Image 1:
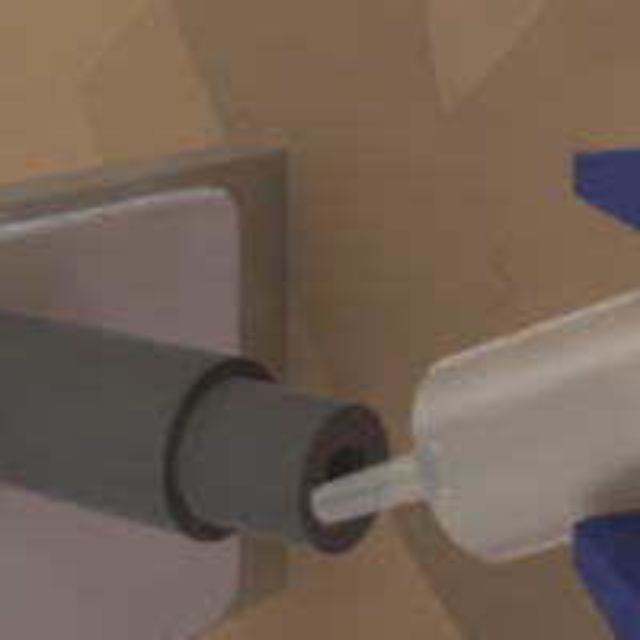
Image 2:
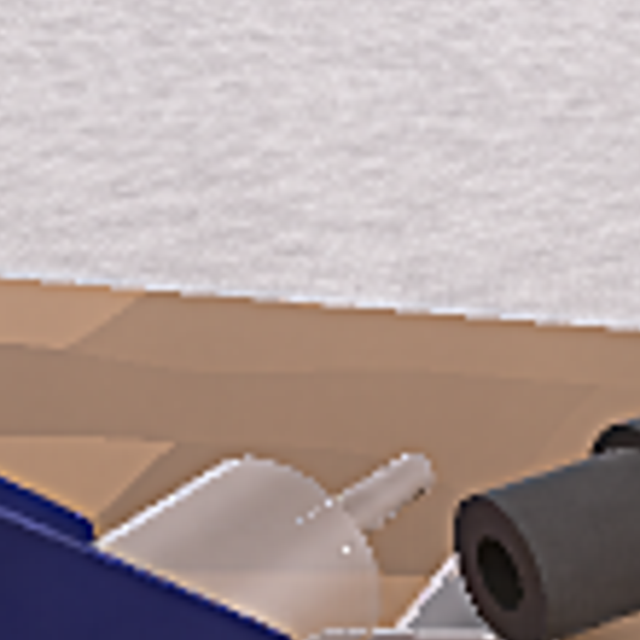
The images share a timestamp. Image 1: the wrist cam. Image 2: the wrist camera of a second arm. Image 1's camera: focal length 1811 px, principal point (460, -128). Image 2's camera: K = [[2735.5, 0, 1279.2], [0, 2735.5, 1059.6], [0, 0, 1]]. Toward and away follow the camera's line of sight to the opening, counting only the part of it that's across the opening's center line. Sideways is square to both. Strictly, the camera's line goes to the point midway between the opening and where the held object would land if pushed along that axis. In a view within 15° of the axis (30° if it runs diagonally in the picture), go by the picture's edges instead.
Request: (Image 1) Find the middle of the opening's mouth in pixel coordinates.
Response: (346, 478)
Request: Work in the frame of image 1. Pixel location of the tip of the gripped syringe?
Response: (323, 505)
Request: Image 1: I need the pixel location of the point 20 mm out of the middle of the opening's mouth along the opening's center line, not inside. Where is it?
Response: (524, 522)
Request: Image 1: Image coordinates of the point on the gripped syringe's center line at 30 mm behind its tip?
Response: (604, 416)
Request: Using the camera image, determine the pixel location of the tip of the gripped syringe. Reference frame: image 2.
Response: (418, 471)
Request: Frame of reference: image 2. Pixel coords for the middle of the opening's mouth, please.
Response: (499, 574)
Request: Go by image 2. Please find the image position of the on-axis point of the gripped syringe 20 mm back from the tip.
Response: (264, 576)
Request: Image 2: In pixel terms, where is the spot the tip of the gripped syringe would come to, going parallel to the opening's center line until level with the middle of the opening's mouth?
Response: (494, 447)
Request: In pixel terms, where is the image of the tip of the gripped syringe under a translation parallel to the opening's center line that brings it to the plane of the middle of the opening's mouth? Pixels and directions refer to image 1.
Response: (261, 489)
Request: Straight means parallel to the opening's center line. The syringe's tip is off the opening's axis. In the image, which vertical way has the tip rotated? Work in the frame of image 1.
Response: Down
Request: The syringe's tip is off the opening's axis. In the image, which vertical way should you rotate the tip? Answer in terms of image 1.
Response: Up
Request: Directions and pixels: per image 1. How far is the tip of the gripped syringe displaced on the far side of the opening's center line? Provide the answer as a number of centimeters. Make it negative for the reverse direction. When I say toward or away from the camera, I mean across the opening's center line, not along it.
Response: -1.2
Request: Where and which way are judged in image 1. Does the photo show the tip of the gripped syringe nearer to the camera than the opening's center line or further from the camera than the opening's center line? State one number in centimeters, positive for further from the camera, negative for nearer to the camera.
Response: -1.2
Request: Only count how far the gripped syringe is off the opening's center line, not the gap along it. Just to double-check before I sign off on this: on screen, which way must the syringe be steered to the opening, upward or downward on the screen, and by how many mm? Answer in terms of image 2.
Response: Downward, 10 mm
